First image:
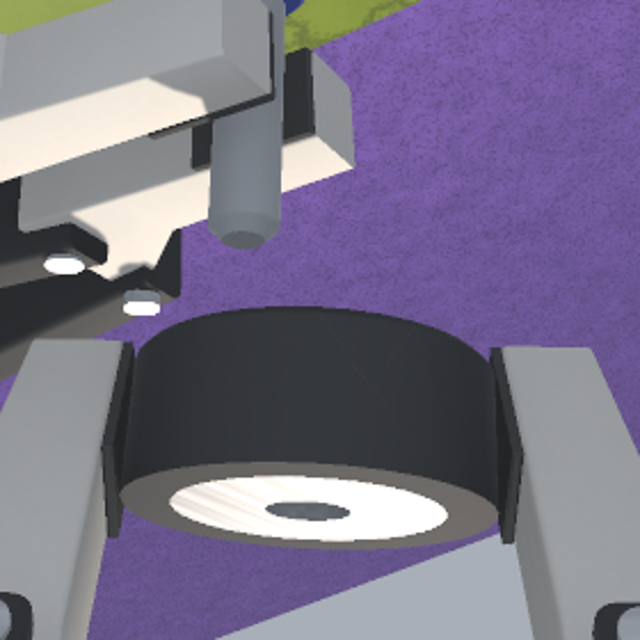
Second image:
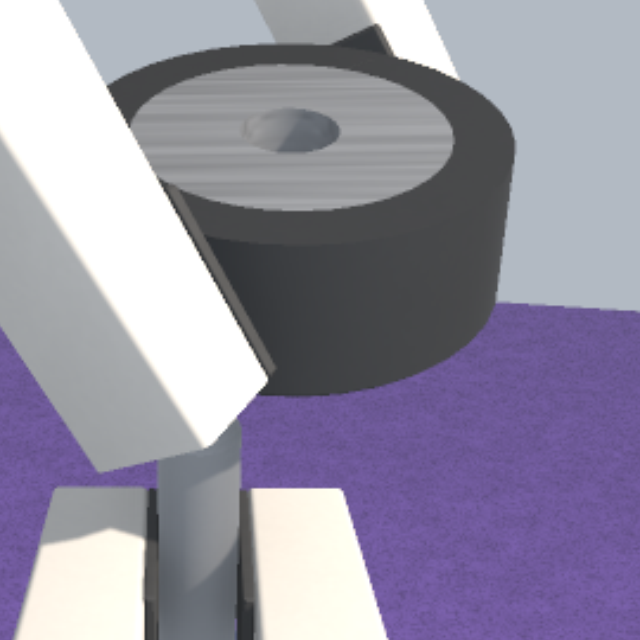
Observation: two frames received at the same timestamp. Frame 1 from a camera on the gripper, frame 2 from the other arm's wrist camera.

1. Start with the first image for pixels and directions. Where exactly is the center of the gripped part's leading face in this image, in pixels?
[314, 367]
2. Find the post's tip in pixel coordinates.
[243, 240]
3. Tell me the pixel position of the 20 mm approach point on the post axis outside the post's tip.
[235, 452]
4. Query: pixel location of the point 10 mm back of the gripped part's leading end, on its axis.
[309, 476]
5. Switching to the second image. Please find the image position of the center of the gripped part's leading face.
[285, 274]
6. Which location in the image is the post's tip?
[199, 415]
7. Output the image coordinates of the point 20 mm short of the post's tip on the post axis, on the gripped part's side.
[201, 199]
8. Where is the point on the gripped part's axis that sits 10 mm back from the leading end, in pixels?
[288, 165]
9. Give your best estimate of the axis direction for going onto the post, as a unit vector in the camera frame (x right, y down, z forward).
[0.00, 0.87, 0.49]
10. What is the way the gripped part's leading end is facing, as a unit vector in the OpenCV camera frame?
[0.02, 0.85, 0.52]
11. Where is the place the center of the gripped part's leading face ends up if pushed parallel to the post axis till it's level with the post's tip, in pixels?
[280, 386]
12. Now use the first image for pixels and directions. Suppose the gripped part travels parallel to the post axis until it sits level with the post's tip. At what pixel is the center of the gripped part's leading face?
[315, 257]
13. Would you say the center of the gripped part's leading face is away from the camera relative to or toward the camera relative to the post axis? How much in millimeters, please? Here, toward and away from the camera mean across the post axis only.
away, 3.8 mm
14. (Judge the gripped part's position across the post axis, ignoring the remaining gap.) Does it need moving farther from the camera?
No.
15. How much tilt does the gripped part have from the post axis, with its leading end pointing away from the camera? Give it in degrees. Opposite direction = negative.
-0.1
